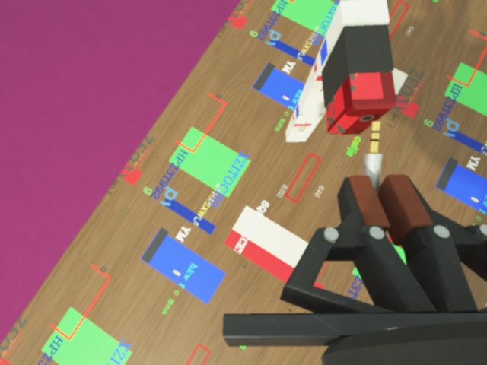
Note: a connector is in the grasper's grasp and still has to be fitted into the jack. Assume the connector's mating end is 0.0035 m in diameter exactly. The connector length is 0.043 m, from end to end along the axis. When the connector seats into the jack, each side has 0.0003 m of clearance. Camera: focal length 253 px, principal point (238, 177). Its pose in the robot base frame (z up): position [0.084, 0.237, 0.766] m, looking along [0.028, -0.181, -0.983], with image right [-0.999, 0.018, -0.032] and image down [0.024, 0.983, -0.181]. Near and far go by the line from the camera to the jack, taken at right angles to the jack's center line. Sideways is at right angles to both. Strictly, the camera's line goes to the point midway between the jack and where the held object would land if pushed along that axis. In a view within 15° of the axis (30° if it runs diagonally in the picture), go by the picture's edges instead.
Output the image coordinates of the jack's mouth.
(366, 118)
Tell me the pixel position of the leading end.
(376, 120)
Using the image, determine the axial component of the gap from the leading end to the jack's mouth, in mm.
4 mm
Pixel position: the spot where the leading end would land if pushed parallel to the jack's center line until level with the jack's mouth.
(374, 111)
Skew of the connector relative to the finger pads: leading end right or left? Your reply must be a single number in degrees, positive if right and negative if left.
+3
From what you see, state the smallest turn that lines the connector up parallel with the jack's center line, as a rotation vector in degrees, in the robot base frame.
[16, 0, 3]
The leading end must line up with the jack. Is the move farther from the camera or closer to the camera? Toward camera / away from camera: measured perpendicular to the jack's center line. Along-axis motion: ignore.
farther
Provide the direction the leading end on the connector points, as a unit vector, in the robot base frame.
[-0.06, -0.96, 0.28]
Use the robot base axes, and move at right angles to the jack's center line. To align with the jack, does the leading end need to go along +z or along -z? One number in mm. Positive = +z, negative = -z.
-7
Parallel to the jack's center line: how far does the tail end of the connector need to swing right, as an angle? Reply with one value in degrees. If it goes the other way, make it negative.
+10
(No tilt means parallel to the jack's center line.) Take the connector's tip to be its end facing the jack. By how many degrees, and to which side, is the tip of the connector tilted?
10° to the right
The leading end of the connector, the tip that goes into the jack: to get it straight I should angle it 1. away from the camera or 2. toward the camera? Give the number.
1
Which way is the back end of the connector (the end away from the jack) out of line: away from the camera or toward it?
Away from the camera
